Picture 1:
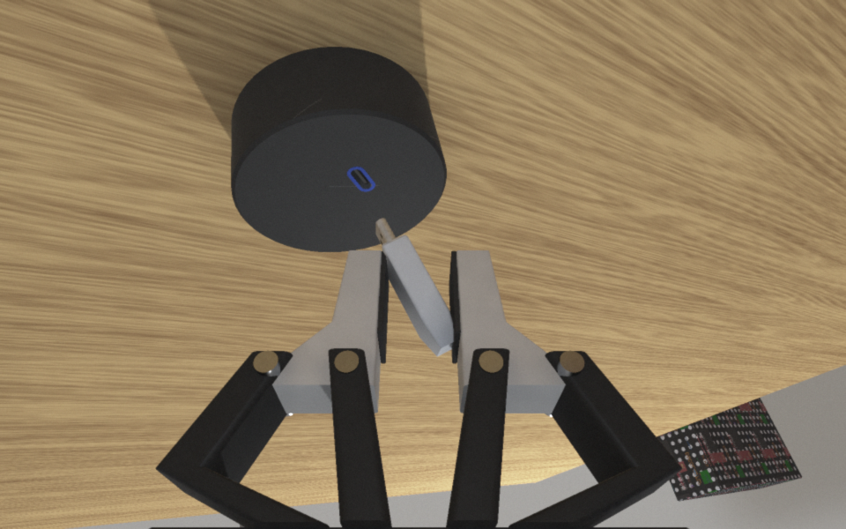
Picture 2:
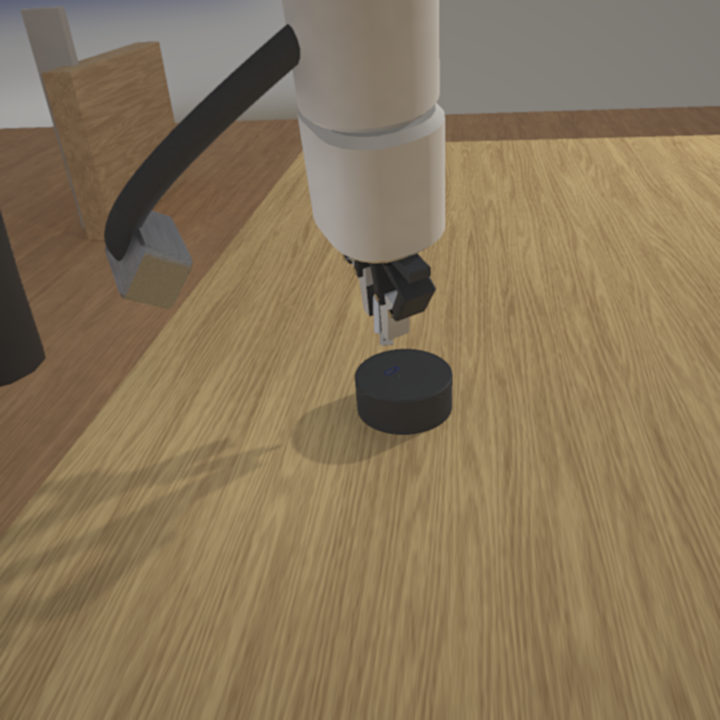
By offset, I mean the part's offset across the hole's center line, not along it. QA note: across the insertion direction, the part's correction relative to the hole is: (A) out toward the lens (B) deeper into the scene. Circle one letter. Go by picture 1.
B
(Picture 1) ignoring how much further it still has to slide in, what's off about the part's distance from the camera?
it's too close
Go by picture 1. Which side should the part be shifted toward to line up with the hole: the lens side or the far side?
the far side
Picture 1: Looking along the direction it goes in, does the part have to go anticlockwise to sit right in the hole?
Yes
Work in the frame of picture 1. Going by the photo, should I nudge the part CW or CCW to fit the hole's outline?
Nudge it 23° CCW.
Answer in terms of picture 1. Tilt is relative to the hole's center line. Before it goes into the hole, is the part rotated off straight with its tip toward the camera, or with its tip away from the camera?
It's rotated with its tip toward the camera.
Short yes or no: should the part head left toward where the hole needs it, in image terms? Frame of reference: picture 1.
Yes
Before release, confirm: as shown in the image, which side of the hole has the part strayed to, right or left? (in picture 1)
Right
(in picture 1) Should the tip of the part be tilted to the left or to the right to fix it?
The tip should be tilted to the right.
